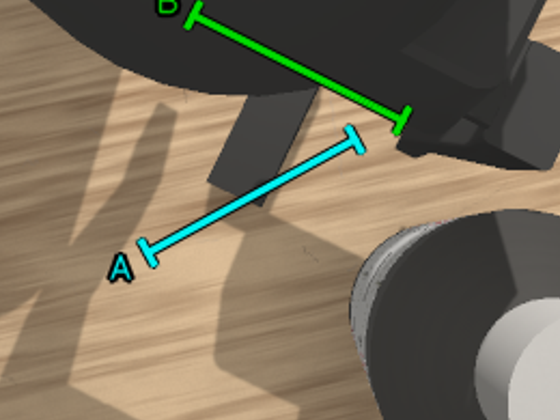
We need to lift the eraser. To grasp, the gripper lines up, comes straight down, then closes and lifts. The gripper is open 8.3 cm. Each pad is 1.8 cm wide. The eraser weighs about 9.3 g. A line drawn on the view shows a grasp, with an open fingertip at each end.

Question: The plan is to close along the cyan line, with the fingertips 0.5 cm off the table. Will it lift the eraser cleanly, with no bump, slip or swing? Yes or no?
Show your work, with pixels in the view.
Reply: Open fingertips: (147, 252) and (354, 139)
Way in: clear.
The fingers overlap it by 0.7 cm from their tips.
They meet a corner or a slope.
That's too steep for friction to hold.
Answer: No
